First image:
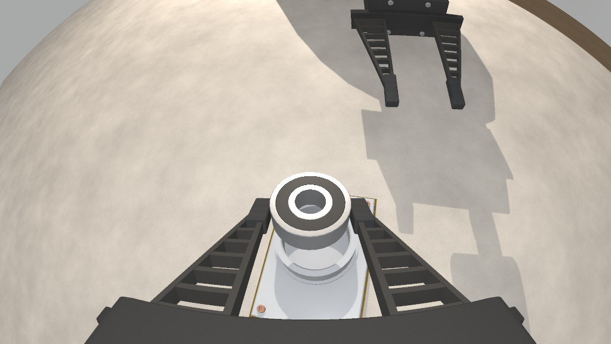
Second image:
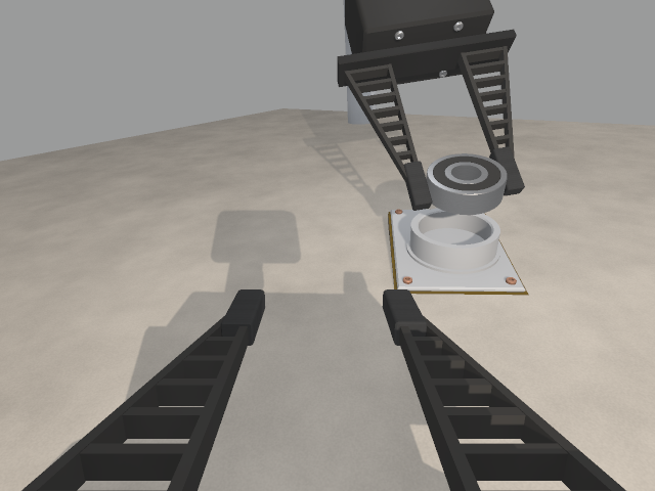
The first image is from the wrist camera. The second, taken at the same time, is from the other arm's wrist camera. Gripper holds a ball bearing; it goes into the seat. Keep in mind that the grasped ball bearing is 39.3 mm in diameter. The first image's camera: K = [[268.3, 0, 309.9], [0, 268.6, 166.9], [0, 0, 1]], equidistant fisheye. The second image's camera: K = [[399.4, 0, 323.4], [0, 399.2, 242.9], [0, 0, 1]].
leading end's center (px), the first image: x=310, y=216
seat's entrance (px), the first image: x=315, y=235
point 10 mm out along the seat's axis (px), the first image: x=314, y=229
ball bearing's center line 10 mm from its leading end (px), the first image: x=310, y=204
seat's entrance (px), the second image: x=454, y=225
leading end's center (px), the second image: x=463, y=192
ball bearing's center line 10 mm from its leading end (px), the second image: x=465, y=176
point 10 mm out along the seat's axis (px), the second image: x=456, y=210
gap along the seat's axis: 21.6 mm
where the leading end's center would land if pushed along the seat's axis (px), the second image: x=458, y=227
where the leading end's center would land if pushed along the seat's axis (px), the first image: x=312, y=231
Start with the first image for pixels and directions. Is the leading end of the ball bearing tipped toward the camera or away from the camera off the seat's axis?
toward
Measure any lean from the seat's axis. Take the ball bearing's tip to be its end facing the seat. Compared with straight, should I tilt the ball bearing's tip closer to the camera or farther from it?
Farther from the camera.
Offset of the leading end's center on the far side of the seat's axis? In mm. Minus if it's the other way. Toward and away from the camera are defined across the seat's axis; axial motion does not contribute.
2.8
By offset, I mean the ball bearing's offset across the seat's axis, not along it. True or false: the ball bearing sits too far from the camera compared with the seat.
True
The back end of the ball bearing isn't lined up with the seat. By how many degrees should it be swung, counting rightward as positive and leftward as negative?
-4.8°
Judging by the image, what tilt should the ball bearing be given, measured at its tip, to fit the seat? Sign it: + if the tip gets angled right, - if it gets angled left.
4.8°
